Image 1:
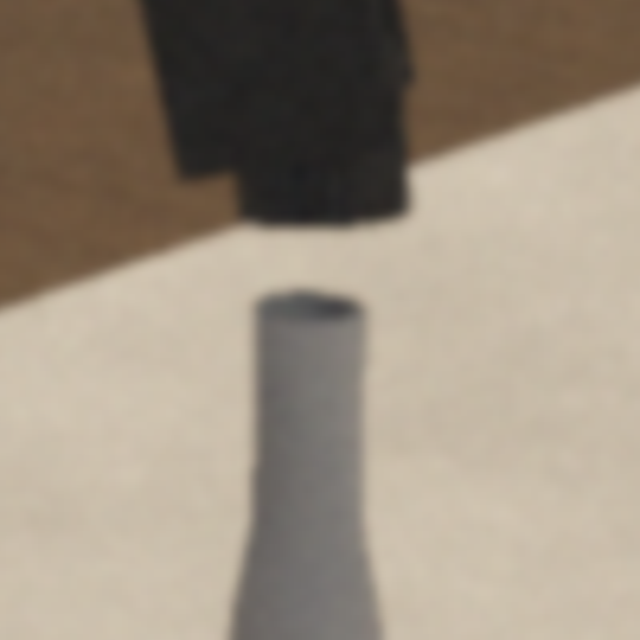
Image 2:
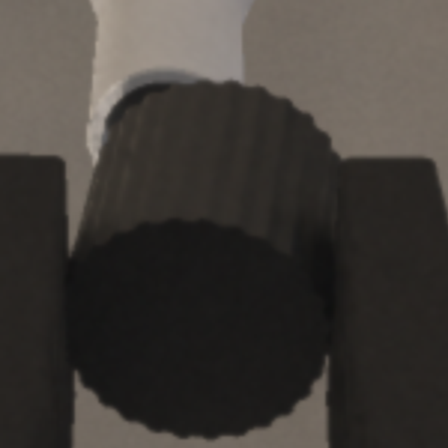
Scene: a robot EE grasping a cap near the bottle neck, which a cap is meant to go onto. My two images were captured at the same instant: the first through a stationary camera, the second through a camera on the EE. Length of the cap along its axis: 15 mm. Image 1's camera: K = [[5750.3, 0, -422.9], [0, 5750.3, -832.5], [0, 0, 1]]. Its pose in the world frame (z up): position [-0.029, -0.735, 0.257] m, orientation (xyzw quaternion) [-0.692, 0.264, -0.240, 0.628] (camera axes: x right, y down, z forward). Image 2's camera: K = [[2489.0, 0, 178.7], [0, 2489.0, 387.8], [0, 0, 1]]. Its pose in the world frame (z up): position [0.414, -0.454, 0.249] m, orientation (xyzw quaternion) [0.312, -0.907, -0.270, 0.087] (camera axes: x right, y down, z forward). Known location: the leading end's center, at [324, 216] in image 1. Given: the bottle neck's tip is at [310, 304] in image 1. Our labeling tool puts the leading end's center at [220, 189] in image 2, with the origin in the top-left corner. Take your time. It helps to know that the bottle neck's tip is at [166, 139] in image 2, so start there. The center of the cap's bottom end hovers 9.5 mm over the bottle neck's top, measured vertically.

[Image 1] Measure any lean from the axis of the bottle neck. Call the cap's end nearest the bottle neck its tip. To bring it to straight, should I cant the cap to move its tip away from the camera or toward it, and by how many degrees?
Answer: Tip away from the camera, 6°
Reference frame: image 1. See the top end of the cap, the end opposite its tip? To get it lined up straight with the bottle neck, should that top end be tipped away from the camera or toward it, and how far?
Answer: Toward the camera, 6 degrees.
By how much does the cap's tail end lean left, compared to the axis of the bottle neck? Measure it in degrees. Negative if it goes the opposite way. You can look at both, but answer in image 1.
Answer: 4
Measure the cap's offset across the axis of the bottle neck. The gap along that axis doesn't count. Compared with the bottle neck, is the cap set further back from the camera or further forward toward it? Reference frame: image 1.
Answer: Further forward
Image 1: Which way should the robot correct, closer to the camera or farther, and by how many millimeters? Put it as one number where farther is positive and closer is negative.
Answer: +3.7 mm
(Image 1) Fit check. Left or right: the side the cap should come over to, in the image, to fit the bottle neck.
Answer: Left
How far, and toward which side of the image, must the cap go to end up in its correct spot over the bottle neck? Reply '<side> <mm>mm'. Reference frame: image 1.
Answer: left 1.2mm
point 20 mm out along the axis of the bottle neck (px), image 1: [312, 94]
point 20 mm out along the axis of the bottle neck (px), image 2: [160, 292]
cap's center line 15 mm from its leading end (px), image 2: [194, 327]
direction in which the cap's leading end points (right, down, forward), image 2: [0.12, -0.61, 0.79]
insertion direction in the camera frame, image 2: [0.01, -0.54, 0.84]
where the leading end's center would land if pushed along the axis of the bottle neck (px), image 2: [220, 121]
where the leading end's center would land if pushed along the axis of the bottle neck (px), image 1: [323, 317]
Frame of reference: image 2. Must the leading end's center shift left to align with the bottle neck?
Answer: yes
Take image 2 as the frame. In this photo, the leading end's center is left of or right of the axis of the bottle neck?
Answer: right
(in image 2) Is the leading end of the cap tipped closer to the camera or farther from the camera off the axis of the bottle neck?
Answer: closer
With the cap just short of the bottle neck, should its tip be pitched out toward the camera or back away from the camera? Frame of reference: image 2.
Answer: Back away from the camera
